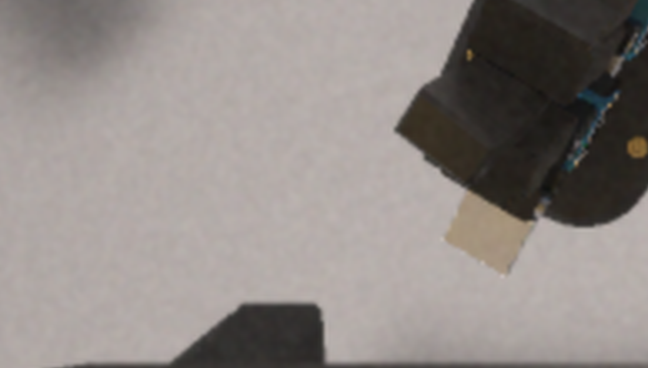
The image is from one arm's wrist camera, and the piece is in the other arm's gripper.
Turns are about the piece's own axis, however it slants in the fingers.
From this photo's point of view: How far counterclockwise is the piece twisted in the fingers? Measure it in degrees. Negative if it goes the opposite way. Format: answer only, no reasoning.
-8
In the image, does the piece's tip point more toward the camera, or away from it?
Toward
